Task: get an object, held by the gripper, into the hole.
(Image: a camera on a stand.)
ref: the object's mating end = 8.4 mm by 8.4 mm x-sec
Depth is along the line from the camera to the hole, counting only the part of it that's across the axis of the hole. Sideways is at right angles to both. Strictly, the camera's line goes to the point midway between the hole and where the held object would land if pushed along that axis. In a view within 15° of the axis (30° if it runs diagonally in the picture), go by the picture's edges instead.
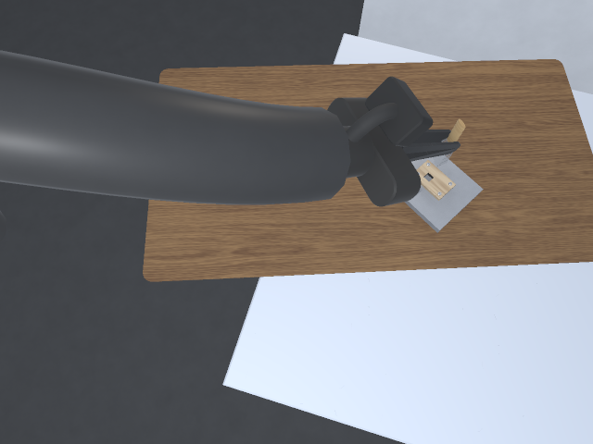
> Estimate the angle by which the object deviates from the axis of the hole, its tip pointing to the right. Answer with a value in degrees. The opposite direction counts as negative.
0
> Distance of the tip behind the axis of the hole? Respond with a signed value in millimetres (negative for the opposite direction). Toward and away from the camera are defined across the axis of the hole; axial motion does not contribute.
7
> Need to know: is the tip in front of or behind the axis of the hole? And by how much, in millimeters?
behind, 7 mm
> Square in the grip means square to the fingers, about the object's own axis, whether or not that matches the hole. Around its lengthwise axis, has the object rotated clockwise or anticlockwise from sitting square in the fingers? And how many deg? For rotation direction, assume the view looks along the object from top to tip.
Hard to tell from this view: probably between 13 deg clockwise and 28 deg anticlockwise. A closer look or another angle would help.
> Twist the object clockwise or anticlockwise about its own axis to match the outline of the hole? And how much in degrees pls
Unclear from this view: probably between 9 deg clockwise and 32 deg anticlockwise. A closer look or another angle would help.
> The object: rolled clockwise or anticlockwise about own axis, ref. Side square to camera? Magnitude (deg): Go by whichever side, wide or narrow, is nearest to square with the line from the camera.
Hard to tell from this view: somewhere between 46 deg clockwise and 5 deg clockwise. I'd look again from closer, or from another side.
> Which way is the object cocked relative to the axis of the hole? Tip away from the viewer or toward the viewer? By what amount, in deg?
0 deg
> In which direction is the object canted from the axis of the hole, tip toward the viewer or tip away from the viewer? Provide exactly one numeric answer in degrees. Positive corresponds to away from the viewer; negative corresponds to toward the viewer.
0
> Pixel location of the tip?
(437, 163)
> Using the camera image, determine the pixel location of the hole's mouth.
(428, 177)
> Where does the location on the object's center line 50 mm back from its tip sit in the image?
(450, 142)
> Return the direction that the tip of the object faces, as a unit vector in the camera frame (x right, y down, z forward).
[-0.03, 0.37, 0.93]
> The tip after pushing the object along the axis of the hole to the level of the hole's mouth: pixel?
(431, 173)
